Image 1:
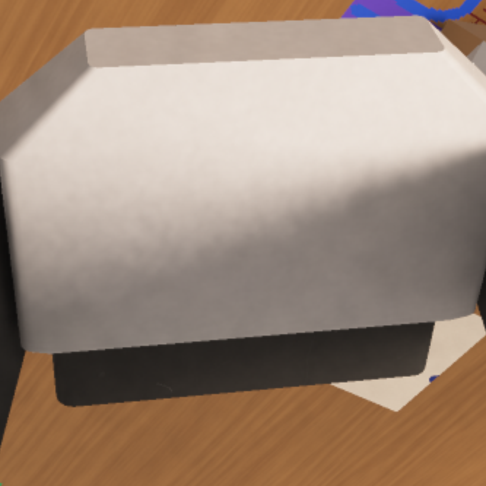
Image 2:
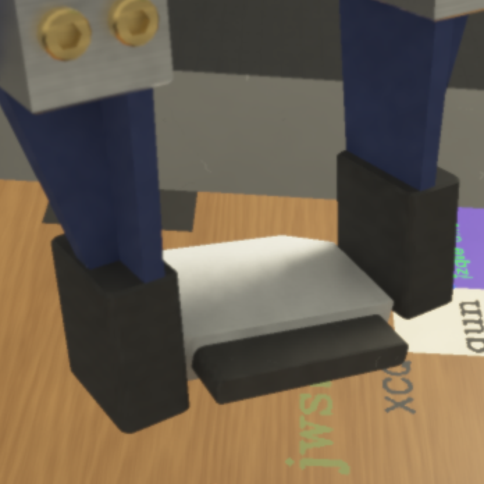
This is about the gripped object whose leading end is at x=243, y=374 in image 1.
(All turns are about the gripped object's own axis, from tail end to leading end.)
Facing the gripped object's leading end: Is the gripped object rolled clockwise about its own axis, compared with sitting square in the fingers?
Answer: Yes
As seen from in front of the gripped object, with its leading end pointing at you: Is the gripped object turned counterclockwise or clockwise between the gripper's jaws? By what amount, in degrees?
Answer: Clockwise, 9°
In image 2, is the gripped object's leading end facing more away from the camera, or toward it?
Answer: Toward
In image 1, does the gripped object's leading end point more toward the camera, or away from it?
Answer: Away
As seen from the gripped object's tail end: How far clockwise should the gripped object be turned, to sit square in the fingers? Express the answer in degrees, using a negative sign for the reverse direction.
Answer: 9
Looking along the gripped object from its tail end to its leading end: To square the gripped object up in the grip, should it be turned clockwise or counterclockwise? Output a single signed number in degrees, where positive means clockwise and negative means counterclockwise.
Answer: 9
